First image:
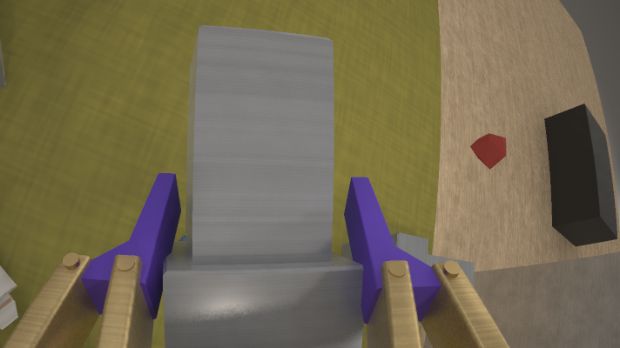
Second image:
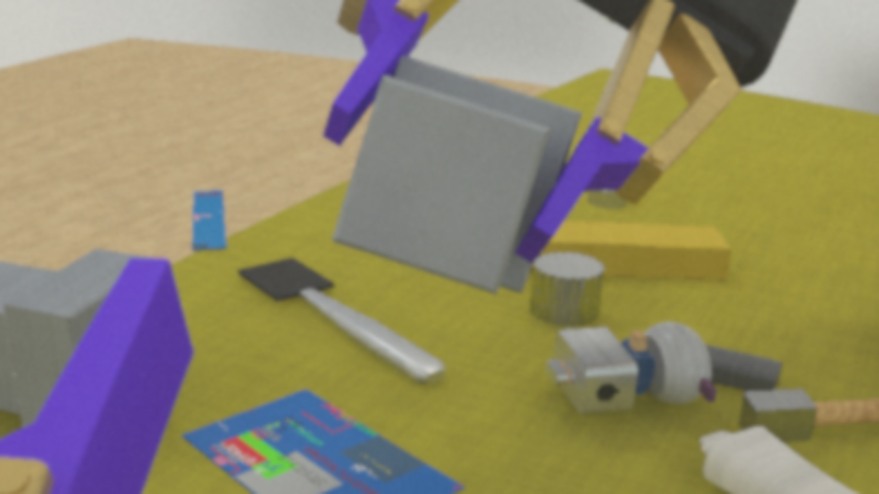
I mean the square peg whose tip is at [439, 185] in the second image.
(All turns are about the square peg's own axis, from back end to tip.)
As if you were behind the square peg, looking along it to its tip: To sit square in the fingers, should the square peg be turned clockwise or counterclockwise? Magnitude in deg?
Counterclockwise, 13°
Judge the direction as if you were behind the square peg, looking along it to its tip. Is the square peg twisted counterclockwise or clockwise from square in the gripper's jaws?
Clockwise
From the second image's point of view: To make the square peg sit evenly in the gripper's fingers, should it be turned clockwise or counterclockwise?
Clockwise
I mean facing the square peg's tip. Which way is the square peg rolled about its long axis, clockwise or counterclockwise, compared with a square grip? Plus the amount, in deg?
Counterclockwise, 13°
